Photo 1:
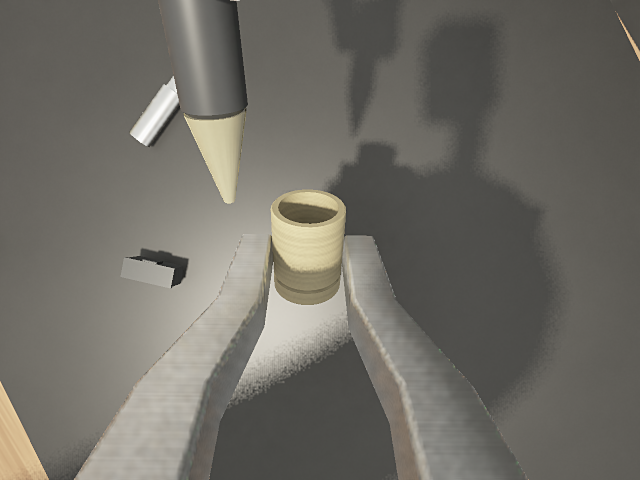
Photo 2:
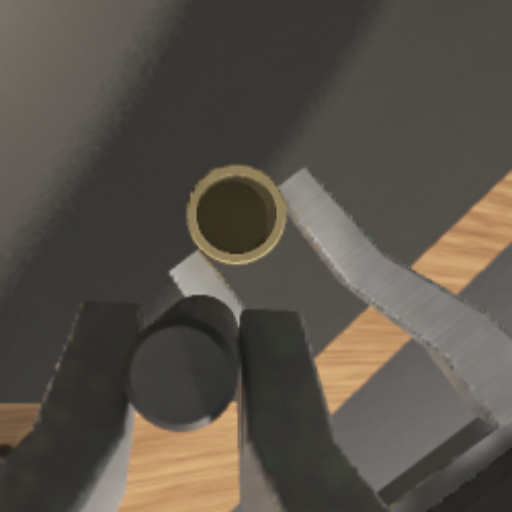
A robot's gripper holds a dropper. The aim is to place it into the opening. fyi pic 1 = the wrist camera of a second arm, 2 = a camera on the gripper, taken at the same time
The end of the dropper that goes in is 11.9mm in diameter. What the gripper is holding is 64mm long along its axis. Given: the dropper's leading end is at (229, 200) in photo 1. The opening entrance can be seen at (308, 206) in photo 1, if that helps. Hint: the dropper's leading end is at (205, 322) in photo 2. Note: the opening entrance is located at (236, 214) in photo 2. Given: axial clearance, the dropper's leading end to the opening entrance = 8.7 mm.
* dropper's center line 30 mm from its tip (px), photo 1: (205, 50)
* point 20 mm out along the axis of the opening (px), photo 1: (309, 132)
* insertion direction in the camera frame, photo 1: [-0.02, 0.80, 0.59]
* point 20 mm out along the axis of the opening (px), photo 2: (242, 209)
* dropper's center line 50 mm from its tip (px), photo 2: (188, 358)
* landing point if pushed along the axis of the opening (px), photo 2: (205, 317)
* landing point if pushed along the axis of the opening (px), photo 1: (233, 233)
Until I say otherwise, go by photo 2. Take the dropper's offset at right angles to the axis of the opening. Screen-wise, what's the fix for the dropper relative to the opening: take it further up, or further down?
Take it further up on the screen.
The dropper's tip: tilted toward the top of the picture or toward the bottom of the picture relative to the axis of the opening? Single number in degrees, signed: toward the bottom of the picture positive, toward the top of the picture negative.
0
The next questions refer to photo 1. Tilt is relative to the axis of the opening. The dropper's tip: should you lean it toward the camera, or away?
away
